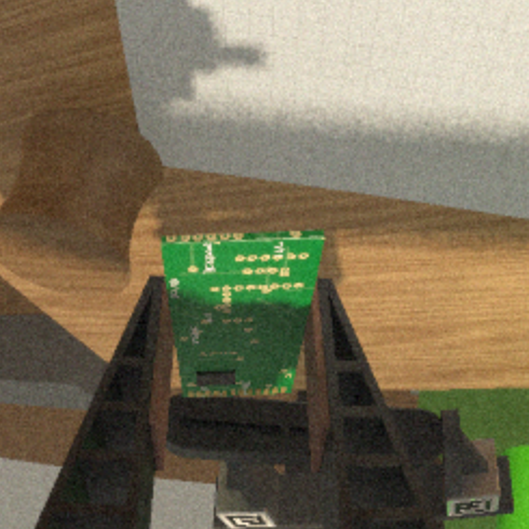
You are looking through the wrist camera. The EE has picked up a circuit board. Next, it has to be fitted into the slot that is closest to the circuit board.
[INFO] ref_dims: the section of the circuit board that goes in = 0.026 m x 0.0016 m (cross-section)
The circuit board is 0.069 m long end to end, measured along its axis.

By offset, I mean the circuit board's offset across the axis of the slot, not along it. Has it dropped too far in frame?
No
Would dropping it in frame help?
Yes
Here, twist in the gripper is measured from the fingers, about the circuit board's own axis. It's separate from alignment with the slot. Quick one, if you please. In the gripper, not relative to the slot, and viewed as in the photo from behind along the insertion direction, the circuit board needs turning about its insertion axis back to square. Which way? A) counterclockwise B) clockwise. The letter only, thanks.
B
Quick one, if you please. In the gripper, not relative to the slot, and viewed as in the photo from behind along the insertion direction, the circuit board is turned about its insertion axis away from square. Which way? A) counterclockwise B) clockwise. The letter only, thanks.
A
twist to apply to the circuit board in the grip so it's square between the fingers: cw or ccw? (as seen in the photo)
cw
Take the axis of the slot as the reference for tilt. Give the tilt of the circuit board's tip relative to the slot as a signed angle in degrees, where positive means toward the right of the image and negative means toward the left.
+3°
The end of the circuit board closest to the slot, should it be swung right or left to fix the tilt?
It should be swung left.
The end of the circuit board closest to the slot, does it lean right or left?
It leans right.
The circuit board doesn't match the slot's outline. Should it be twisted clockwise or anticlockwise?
clockwise
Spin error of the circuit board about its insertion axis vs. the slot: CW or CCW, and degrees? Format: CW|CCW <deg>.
CCW 7
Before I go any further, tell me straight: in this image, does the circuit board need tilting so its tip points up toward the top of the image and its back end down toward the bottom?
Yes
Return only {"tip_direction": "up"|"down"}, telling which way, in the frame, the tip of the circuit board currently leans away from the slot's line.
{"tip_direction": "down"}
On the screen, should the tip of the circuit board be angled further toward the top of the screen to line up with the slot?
Yes
